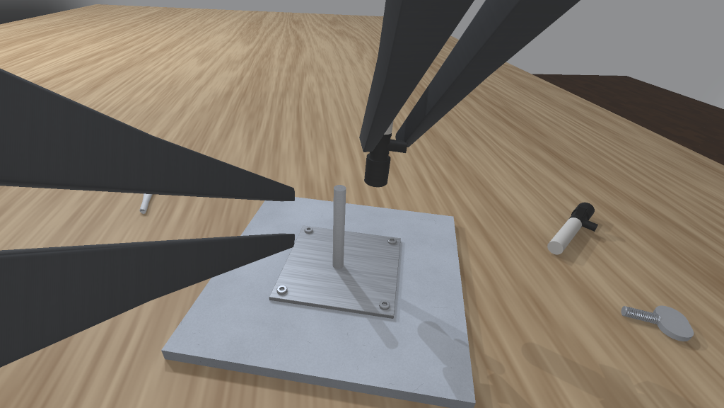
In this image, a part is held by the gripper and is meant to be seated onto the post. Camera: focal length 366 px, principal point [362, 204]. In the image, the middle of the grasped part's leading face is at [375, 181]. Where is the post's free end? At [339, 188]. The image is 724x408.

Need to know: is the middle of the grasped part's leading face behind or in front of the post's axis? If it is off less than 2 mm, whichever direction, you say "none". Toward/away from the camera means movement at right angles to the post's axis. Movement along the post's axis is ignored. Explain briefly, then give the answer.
Leading end at [375, 181], post at [339, 188]
Gap along the axis ≈ 0.4 mm
Pushed straight on, it lands at [375, 182]
Its miss has a component of 7.6 px away from the viewer
Scale that way ≈ 0.95 px/mm
Offset = 7.6 / 0.95 = 8.0 mm
So: behind
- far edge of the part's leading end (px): [375, 176]
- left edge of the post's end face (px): [333, 187]
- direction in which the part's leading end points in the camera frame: [-0.09, 0.85, 0.52]
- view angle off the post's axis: 59°
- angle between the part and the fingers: 39°
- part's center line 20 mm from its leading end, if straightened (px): [378, 147]
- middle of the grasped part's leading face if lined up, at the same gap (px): [339, 187]
